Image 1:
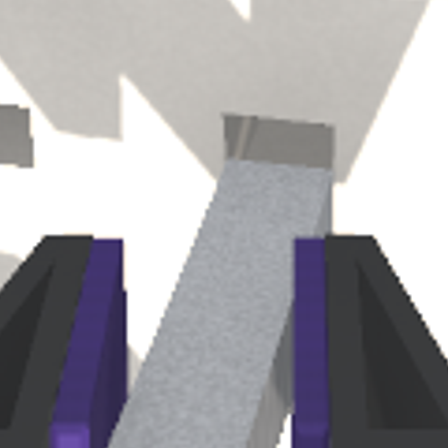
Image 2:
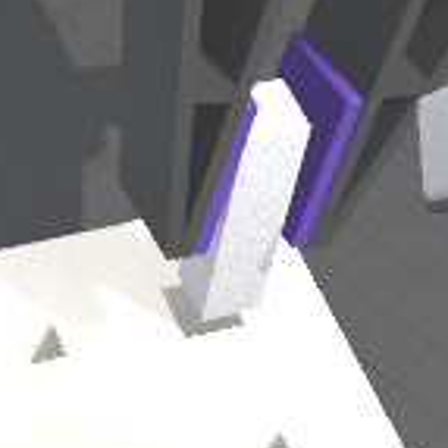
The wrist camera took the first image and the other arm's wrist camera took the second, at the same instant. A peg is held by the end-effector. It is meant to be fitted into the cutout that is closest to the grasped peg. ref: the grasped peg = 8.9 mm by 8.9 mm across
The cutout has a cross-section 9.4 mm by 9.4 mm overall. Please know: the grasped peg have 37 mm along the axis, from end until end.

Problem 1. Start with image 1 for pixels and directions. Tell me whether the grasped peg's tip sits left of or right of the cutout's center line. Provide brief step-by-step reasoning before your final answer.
Leading end at (282, 204), cutout at (278, 167)
Gap along the axis ≈ 3.8 mm
Pushed straight in, it lands at (292, 178)
Its miss has a component of 16.7 px right
Scale that way ≈ 11.75 px/mm
Offset = 16.7 / 11.75 = 1.4 mm
Final answer: right
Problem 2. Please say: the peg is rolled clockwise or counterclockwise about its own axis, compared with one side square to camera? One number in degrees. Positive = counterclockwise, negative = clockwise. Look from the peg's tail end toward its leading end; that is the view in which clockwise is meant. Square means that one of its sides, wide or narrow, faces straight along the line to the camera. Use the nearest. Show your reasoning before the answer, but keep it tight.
Across its leading end, its midline runs from (237, 199) to (328, 209)
Square to the camera, that would run from (239, 188) to (326, 220)
So it's rolled about 17° counterclockwise
Final answer: +17
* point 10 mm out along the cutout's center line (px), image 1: (251, 239)
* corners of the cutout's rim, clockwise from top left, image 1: (223, 114), (332, 127), (332, 218), (226, 205)
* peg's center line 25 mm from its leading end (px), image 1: (208, 414)
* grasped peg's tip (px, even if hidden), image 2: (217, 293)
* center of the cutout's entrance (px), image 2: (203, 306)
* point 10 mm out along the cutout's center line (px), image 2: (214, 262)
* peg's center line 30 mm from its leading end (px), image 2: (254, 147)
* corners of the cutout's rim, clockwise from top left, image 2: (161, 288), (221, 275), (245, 324), (185, 338)
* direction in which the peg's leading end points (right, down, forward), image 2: [-0.04, 0.58, 0.81]
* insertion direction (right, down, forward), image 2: [-0.04, 0.58, 0.81]
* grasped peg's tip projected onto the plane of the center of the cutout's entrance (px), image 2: (213, 309)
